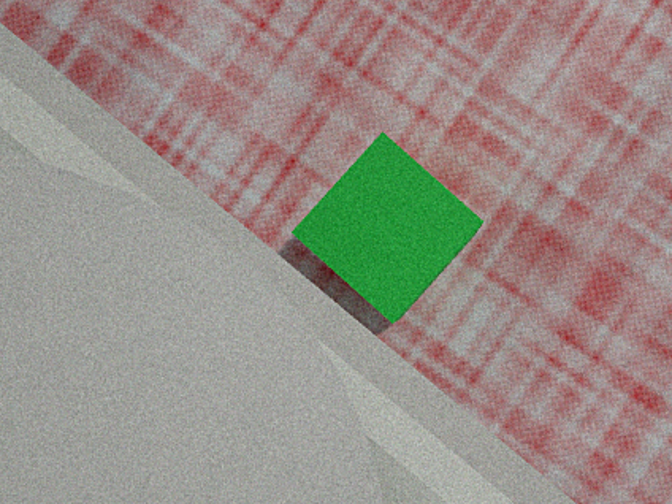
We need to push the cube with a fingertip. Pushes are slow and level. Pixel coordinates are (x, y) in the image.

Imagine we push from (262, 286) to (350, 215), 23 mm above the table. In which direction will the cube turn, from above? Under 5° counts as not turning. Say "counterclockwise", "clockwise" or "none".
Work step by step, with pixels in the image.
In the image, it goes mostly right.
The center of mass is at (391, 234).
The push's line passes above the center of mass.
Pushing right, above the center of mass, turns it clockwise.
Answer: clockwise
